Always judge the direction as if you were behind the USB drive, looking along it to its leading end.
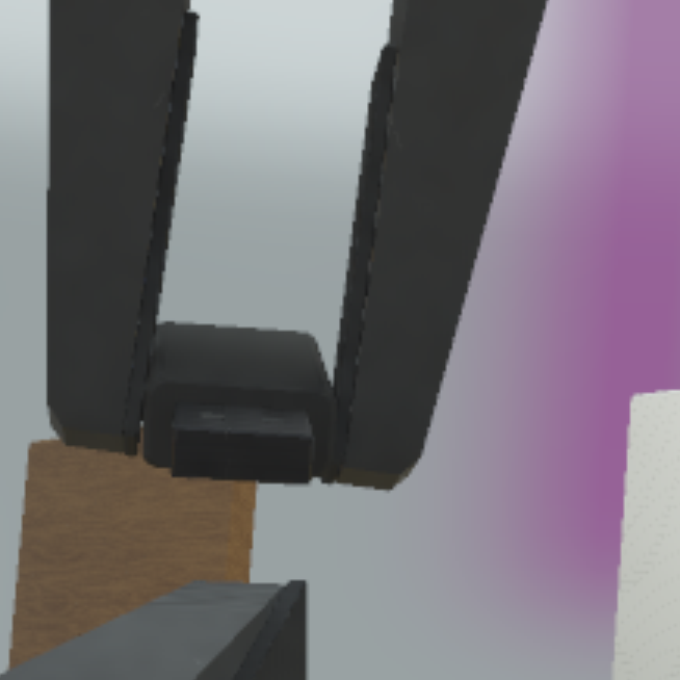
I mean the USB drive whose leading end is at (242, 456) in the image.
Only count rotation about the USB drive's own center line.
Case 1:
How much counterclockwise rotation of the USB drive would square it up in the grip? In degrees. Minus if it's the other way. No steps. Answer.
4

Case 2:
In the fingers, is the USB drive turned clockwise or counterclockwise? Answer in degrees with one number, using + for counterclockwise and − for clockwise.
-4
